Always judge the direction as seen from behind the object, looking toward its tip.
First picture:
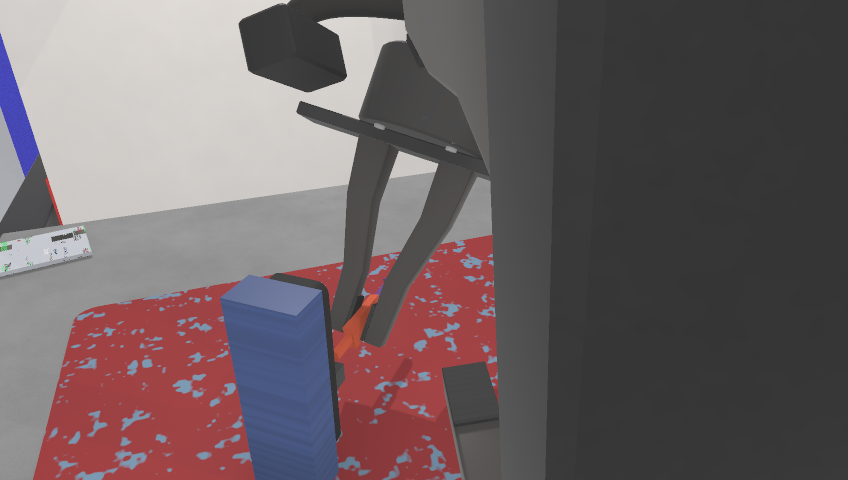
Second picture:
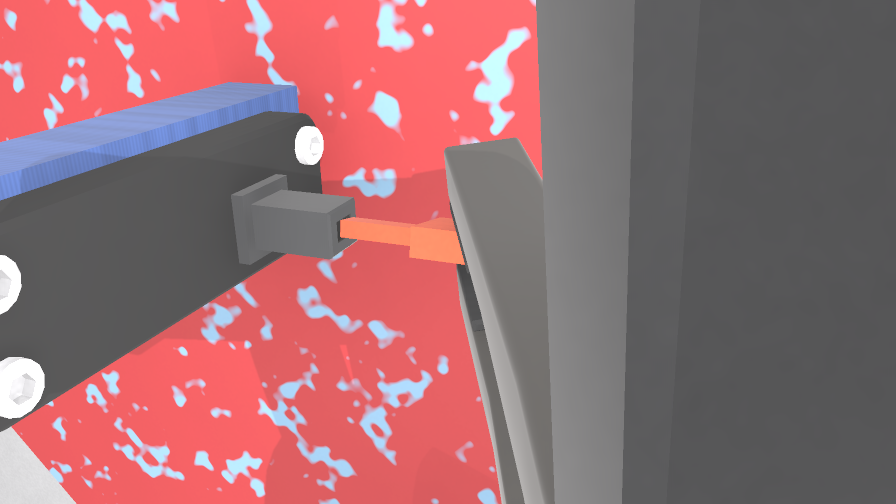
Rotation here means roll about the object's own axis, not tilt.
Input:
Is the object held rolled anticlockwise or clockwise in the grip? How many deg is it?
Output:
22° clockwise

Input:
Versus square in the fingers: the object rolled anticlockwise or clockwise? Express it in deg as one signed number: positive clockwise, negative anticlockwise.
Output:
+22
